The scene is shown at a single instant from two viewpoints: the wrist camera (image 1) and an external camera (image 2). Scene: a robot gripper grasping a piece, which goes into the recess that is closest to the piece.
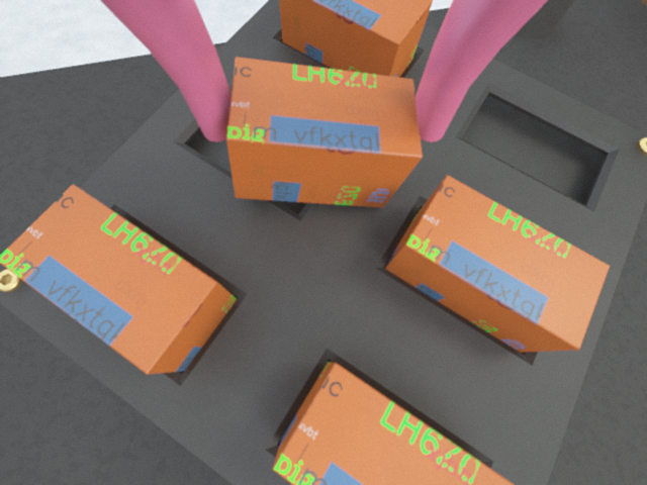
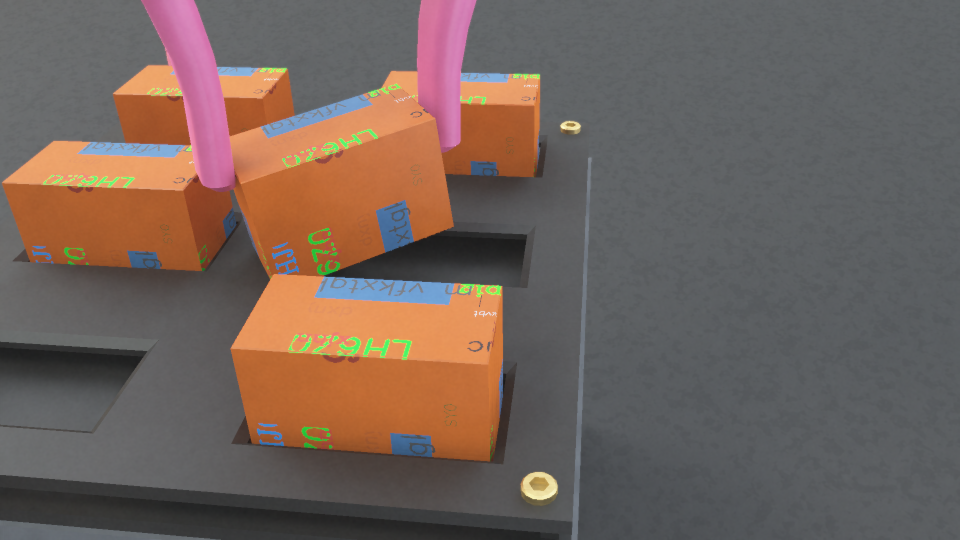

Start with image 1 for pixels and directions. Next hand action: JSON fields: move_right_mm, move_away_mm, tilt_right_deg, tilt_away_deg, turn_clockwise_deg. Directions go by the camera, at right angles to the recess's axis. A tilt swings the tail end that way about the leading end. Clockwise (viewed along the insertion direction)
{"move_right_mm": -14.3, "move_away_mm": 10.6, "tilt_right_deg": -7, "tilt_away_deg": 0, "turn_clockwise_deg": 33}
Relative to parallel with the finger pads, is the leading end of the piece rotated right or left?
left
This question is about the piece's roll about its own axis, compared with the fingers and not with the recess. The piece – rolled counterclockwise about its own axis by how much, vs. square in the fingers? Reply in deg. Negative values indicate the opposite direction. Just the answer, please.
0
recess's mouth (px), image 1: [261, 148]
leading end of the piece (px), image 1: [311, 169]
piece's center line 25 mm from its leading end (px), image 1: [326, 113]
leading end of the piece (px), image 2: [352, 236]
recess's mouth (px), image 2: [430, 250]
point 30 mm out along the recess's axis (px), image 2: [422, 129]
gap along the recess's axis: 3.2 mm
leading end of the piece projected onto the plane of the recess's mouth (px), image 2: [353, 248]
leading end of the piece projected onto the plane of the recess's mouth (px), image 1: [311, 174]
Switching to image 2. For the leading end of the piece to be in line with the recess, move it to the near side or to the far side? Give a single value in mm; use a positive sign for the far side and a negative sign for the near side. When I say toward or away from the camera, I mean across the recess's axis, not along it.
-3.5
